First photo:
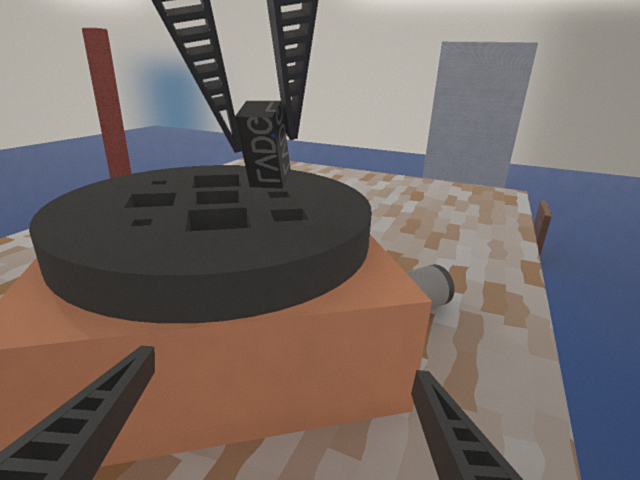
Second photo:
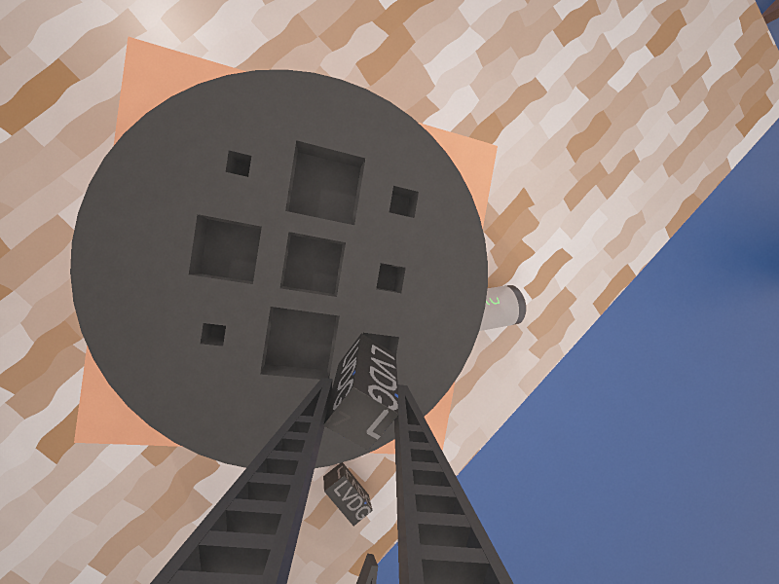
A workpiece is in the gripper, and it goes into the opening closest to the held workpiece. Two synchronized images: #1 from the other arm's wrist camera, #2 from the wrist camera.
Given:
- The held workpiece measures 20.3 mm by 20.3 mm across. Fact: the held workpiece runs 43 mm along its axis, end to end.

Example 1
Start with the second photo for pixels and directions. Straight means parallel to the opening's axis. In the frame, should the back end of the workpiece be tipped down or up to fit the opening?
up
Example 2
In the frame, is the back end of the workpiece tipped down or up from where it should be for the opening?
down
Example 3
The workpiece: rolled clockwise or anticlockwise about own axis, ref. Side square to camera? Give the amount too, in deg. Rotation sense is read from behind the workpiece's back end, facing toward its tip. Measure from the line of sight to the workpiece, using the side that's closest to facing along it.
clockwise, 29°
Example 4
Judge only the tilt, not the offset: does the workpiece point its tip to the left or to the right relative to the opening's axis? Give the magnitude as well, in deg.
right, 12°
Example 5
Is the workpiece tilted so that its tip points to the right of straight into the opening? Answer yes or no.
yes
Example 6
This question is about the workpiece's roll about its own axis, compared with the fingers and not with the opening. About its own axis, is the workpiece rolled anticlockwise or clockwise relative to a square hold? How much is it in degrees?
clockwise, 29°
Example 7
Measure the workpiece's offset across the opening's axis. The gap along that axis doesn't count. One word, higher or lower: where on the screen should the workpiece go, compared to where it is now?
lower
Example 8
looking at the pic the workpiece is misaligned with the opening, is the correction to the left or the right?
to the right
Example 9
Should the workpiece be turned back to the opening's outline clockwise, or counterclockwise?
counterclockwise
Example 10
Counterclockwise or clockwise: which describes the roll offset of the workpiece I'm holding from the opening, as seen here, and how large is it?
Clockwise, 24°.
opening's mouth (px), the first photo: [289, 214]
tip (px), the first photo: [270, 178]
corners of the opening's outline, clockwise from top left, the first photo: [269, 210], [302, 208], [309, 219], [274, 221]
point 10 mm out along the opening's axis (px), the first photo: [289, 199]
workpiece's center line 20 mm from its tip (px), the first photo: [265, 148]
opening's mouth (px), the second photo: [378, 353]
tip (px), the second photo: [367, 358]
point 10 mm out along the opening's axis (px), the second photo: [382, 358]
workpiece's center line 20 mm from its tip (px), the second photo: [364, 382]
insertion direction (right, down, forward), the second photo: [-0.23, -0.08, 0.97]
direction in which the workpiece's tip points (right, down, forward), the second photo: [-0.01, -0.32, 0.95]
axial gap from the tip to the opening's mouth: 23 mm
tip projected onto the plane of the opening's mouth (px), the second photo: [360, 347]
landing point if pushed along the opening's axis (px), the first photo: [271, 214]
